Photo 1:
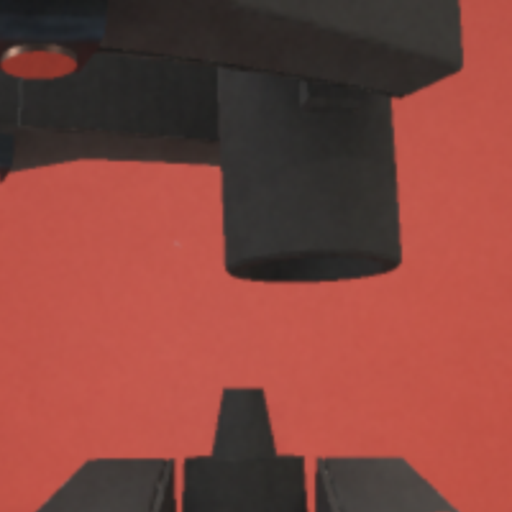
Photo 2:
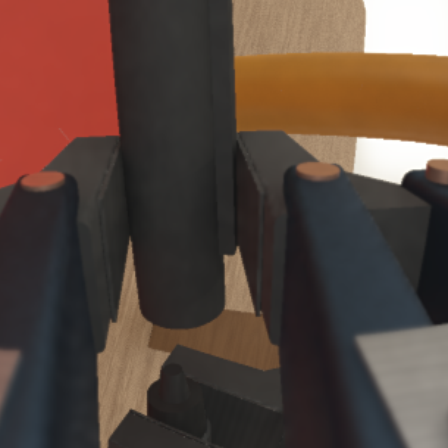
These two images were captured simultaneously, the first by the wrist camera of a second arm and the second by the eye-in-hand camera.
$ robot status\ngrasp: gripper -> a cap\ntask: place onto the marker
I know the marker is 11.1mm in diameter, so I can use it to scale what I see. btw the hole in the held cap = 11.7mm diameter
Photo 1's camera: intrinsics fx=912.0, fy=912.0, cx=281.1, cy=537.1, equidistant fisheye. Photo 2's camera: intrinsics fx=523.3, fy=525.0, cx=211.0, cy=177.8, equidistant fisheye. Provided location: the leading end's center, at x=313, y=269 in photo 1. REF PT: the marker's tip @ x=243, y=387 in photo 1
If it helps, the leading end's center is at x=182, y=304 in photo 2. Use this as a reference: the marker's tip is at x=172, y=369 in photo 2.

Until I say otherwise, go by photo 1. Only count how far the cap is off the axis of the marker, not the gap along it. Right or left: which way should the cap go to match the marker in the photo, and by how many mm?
Left, 5.9 mm
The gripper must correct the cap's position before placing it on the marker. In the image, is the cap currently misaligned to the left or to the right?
To the right
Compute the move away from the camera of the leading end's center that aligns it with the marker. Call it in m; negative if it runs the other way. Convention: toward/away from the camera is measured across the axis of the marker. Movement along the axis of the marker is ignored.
-0.0004
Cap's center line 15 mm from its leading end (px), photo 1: x=304, y=101
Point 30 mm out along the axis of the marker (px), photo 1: x=241, y=46
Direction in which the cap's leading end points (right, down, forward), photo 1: [0.05, 0.99, 0.12]
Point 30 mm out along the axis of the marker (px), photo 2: x=162, y=209
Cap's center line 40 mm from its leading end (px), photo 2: x=165, y=67
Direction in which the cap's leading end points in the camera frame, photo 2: [0.04, 0.93, 0.36]
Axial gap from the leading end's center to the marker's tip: 0.0099 m
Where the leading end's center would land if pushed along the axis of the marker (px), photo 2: x=184, y=349
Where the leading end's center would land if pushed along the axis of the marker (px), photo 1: x=314, y=387
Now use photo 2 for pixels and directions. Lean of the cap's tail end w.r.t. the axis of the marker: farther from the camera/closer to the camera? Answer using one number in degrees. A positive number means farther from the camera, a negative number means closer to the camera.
-1.5
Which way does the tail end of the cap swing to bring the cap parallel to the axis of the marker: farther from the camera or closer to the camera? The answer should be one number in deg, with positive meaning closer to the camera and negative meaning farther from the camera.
-1.5
